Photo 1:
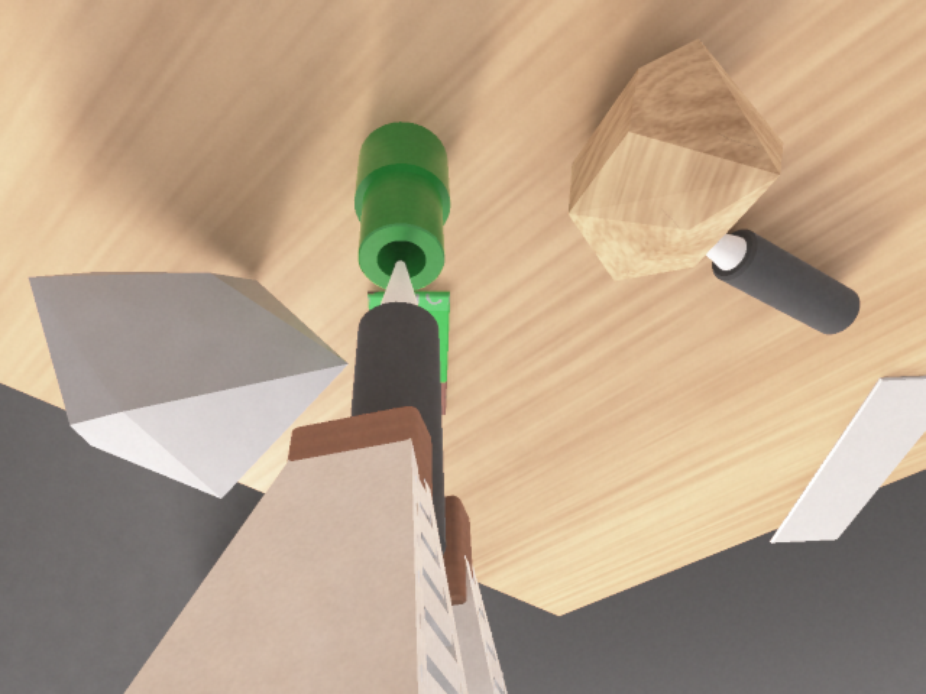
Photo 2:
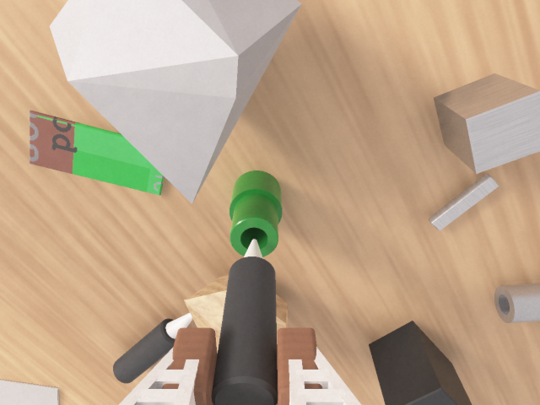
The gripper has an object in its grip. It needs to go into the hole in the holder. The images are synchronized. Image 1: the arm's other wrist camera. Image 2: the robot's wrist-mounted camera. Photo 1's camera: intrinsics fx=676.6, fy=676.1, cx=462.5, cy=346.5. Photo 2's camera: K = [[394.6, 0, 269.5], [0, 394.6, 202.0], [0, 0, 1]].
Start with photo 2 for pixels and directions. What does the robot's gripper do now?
It's lined up and straight, so push it straight in.
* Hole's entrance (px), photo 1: (401, 260)
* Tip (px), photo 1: (400, 264)
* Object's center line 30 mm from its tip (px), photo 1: (397, 366)
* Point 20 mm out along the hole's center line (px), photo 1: (400, 323)
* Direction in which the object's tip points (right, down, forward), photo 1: [-0.05, -0.72, 0.69]
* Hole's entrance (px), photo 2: (254, 239)
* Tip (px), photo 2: (254, 241)
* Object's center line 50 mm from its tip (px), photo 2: (248, 343)
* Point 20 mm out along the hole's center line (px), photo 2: (252, 271)
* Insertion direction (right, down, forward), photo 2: [0.00, -0.48, 0.88]
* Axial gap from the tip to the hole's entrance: 1.7 mm
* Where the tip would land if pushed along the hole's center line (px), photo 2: (254, 238)
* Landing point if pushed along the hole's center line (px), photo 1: (400, 259)
